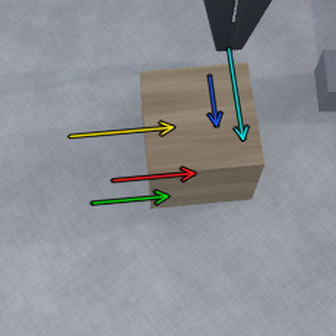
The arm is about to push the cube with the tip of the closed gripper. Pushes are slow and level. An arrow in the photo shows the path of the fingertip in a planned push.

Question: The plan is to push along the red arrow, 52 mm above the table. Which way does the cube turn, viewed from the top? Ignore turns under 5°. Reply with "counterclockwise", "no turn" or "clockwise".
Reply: counterclockwise
